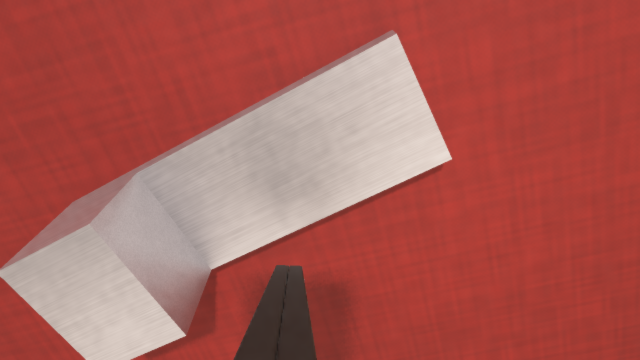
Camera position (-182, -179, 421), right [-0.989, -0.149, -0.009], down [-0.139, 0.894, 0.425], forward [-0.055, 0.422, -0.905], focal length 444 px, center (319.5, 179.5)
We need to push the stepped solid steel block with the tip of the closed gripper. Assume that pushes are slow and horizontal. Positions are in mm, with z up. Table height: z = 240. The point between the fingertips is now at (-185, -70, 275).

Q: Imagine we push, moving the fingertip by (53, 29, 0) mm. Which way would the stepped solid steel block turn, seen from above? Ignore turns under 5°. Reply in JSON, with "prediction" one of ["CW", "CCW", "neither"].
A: {"prediction": "CW"}
